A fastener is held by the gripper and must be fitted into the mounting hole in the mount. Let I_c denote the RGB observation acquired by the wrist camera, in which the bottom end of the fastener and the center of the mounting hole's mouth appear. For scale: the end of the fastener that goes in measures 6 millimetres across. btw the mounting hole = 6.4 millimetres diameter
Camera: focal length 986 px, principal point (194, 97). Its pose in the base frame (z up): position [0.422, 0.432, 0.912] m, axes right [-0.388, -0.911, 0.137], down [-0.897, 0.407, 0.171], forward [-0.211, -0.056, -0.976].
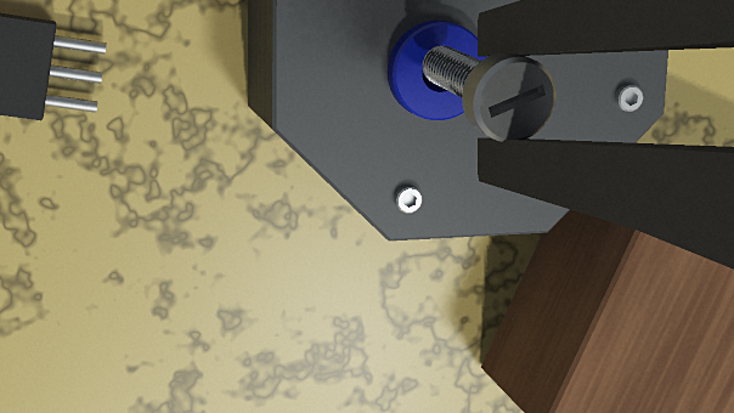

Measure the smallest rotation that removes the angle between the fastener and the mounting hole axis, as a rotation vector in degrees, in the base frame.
[-1, 4, 0]

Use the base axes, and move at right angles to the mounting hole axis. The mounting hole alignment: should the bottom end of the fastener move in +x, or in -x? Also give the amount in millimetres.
-x, 2.5 mm

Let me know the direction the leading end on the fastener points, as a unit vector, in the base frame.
[0.07, 0.01, -1.00]

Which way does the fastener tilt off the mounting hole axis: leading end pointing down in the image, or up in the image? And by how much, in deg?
Up, 3°

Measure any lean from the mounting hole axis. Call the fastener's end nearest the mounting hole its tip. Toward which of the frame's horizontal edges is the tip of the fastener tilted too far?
Toward the top edge

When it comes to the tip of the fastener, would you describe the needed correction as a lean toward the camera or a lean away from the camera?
Away

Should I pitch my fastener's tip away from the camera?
Yes.

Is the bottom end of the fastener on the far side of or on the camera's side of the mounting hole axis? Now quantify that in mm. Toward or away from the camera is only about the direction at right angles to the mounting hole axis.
Camera's side, 2.6 mm

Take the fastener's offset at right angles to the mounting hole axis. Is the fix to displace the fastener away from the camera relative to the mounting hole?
Yes
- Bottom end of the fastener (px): (439, 64)
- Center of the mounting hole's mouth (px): (441, 72)
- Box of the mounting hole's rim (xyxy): [422, 51, 461, 92]
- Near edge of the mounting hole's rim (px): (423, 65)
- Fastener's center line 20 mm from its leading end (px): (502, 94)
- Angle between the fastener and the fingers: 23°
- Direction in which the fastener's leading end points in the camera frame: [-0.18, -0.23, 0.96]
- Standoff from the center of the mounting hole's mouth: 4.2 mm
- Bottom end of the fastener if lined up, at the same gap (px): (452, 76)
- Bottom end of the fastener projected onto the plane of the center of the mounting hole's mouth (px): (429, 60)
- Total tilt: 4°
